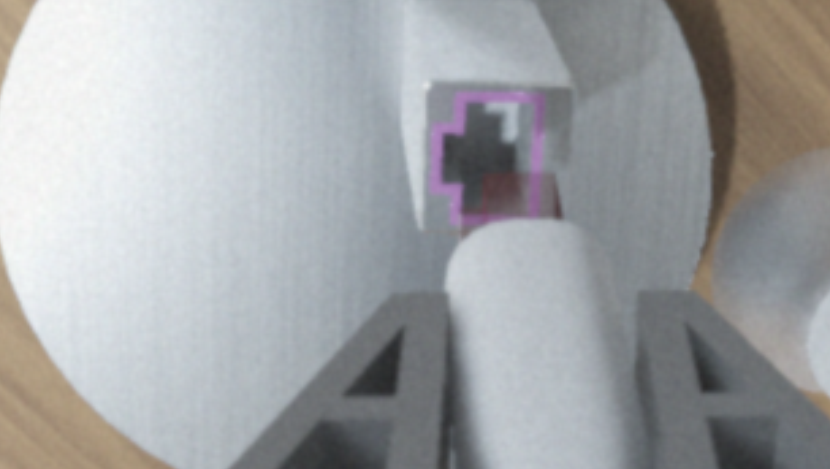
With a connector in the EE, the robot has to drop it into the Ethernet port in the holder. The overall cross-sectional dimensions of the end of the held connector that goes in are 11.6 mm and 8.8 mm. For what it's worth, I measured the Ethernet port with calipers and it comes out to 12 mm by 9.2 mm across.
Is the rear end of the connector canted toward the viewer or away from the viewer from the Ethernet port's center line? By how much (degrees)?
5 deg away
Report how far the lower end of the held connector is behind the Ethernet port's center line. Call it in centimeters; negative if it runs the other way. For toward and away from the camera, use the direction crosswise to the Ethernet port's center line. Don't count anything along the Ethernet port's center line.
0.00
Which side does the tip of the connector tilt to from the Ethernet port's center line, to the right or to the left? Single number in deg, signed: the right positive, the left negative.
4
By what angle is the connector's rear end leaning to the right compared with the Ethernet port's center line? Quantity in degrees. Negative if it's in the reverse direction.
-4
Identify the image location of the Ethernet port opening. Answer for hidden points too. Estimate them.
[497, 159]
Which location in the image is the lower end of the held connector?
[518, 229]
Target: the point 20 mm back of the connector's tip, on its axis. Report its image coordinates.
[532, 330]
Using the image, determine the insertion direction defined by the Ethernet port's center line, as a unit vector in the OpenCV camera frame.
[-0.08, -0.38, 0.92]
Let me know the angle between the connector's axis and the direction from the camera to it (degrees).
25
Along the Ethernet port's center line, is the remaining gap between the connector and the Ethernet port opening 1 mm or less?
No
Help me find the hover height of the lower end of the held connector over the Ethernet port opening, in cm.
2.19
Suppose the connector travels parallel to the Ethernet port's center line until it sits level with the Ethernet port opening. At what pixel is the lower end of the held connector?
[497, 159]
